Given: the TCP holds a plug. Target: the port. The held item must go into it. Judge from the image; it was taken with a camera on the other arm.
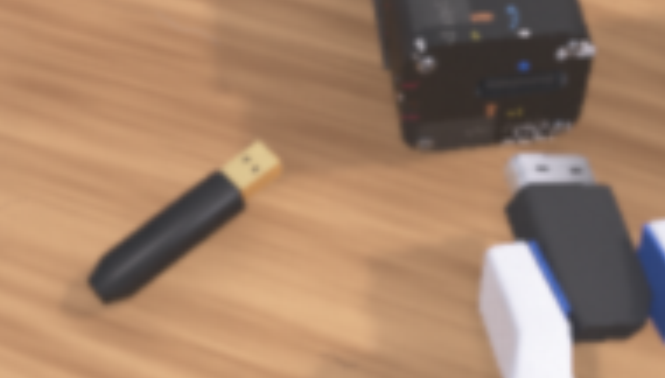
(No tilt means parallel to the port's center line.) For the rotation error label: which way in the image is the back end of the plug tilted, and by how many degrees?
Right, 6°

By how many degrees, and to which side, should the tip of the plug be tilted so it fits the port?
6° to the right

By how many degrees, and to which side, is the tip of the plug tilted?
6° to the left

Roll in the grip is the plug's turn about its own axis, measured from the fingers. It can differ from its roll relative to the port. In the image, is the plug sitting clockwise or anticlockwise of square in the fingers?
clockwise

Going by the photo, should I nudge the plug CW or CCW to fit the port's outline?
Nudge it 24° CCW.

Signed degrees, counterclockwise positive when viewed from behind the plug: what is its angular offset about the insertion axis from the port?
-24
